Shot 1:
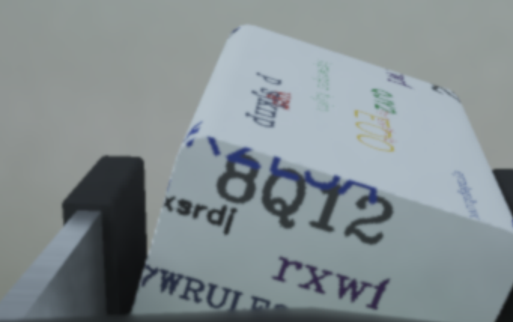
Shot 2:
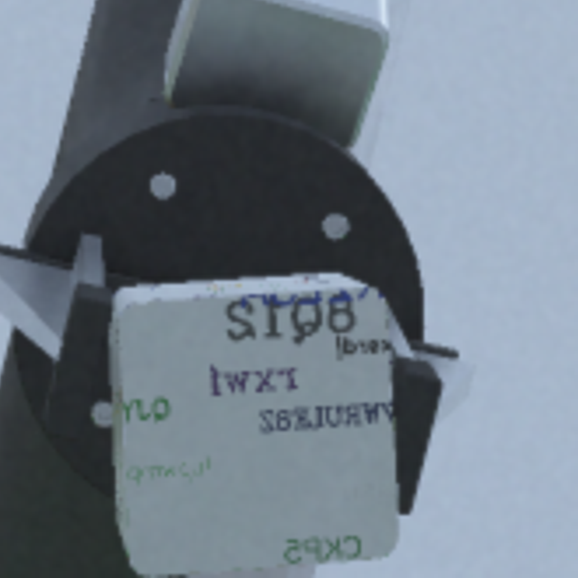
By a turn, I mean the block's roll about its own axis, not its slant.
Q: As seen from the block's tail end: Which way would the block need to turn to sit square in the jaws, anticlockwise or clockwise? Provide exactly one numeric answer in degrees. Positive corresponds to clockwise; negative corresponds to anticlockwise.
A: -17

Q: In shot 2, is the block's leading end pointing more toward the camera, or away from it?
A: Toward

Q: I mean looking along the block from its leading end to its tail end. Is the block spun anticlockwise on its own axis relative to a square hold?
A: Yes

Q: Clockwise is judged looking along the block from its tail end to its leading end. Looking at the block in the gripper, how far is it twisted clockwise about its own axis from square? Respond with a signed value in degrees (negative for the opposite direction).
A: 17
